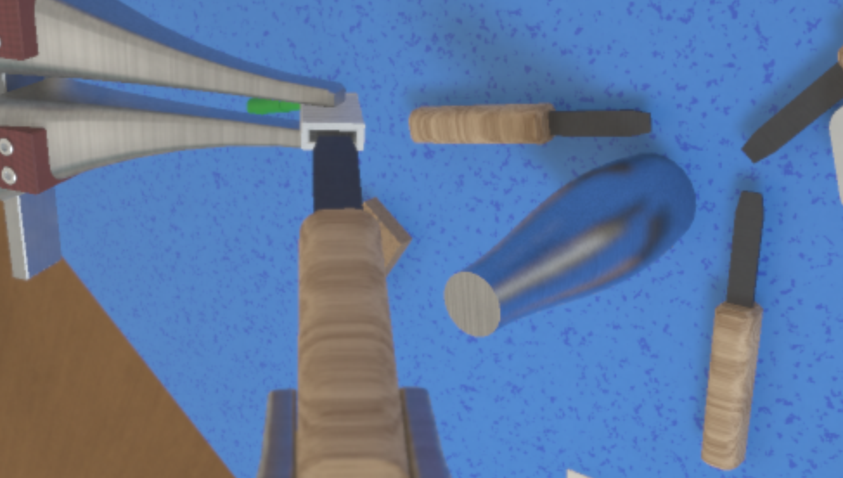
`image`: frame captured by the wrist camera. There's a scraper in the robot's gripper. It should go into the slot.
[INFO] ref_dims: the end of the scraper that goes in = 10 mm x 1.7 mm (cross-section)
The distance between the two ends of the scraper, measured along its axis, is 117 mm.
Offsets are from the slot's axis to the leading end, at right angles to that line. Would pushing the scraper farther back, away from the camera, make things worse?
No
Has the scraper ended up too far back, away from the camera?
No
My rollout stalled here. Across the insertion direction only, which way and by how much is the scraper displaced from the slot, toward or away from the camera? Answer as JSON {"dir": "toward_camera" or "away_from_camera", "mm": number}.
{"dir": "toward_camera", "mm": 1.9}
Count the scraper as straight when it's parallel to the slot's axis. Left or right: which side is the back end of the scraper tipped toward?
Left
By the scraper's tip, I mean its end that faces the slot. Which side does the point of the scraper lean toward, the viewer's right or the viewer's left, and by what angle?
The viewer's right, 2°
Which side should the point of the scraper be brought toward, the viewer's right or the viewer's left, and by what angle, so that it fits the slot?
The viewer's left, 2°
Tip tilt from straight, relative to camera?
9° toward the camera.
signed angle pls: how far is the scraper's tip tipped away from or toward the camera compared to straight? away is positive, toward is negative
-9°
